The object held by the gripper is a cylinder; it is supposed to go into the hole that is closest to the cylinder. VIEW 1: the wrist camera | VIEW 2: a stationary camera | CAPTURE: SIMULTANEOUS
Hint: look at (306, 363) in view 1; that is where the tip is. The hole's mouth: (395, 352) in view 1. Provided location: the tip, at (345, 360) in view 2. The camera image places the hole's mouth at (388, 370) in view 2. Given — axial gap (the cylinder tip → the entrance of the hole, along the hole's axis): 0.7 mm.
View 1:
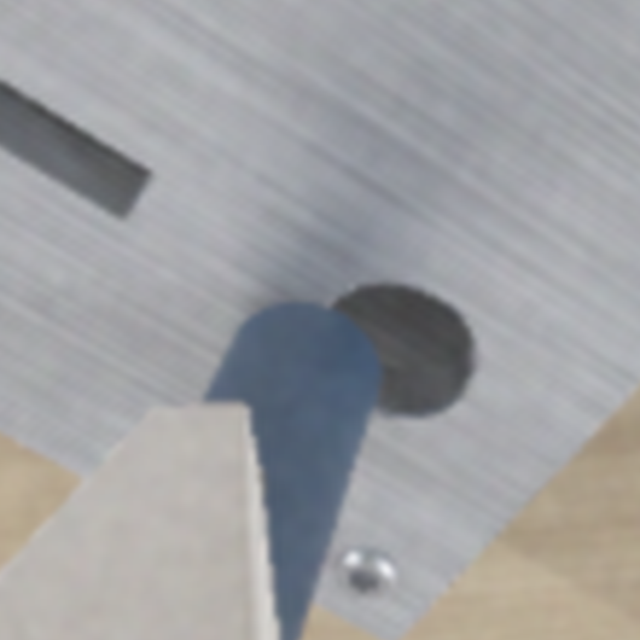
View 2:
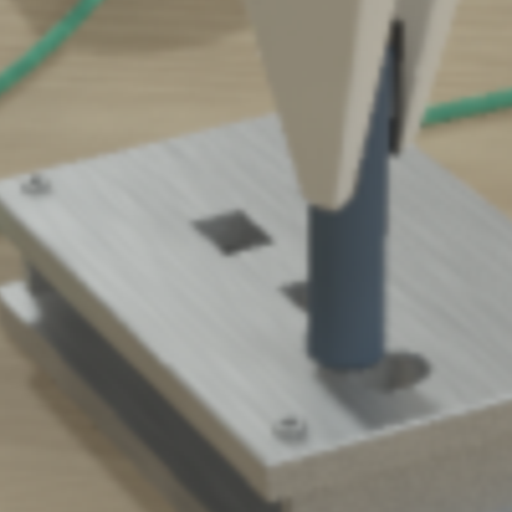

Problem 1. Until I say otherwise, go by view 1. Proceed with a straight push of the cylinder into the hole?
Not yet. Tilt the cylinder's rear end 7° away from the viewer, pivoting on its tip. Shift the cylinder 4.9 mm to the right and 2.4 mm toward the viewer. Then guide it straight in.
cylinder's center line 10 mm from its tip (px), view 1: (273, 446)
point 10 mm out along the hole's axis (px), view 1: (365, 453)
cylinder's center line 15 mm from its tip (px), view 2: (347, 240)
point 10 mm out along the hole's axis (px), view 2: (382, 294)
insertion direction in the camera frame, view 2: [0.09, 0.94, 0.32]
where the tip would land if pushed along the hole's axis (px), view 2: (345, 364)
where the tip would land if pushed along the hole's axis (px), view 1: (308, 357)
